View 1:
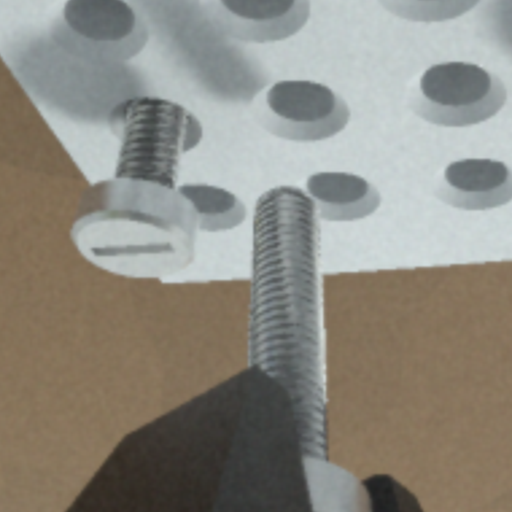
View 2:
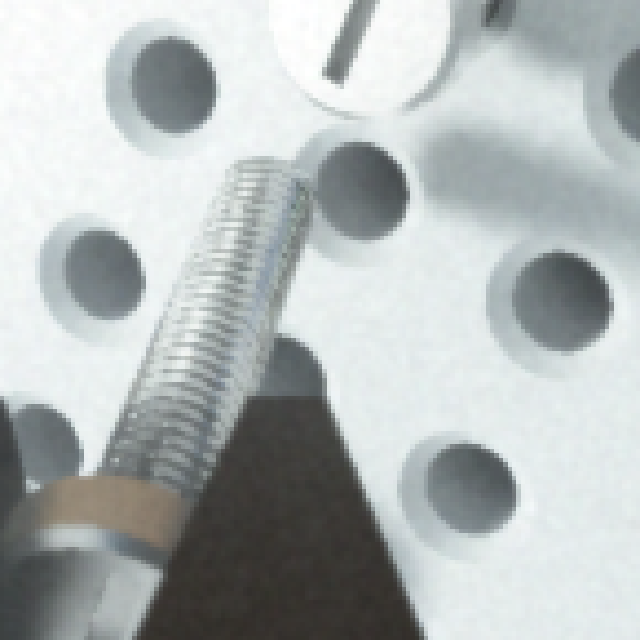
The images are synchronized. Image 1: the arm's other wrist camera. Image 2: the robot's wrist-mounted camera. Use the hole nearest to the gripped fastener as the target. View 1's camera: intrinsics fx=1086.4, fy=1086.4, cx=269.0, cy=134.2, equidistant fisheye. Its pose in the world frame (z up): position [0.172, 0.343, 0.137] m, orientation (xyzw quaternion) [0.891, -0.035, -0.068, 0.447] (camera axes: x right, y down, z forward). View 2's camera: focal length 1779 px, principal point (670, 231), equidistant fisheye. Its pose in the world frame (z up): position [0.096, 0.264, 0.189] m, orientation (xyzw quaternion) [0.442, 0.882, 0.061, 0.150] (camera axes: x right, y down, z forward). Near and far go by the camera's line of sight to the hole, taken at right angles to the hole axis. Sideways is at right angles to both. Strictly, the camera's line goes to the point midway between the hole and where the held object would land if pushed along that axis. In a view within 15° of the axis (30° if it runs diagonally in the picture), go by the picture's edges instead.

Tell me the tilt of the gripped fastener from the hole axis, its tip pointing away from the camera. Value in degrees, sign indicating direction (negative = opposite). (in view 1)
20
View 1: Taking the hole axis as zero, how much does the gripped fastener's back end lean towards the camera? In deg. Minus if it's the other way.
20
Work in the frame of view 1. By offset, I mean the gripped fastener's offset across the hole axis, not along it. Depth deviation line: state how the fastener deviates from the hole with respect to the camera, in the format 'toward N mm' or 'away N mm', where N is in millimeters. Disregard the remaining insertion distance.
away 3 mm
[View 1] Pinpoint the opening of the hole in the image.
(300, 111)
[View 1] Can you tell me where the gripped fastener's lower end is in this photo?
(286, 210)
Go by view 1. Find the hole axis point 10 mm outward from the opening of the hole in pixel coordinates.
(293, 178)
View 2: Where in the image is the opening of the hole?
(353, 196)
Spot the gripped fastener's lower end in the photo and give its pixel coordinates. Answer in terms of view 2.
(267, 198)
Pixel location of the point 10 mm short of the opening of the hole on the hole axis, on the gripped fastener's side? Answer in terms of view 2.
(305, 225)
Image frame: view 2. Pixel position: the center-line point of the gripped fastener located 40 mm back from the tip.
(140, 537)
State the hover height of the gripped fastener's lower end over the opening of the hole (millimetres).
12 mm
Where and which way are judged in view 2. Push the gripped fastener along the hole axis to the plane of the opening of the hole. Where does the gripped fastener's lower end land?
(330, 164)
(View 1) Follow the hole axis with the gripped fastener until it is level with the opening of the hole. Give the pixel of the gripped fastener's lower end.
(294, 127)
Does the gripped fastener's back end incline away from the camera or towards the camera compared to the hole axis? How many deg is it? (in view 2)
towards, 2 degrees
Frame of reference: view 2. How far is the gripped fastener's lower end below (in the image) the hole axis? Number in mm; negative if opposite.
-3
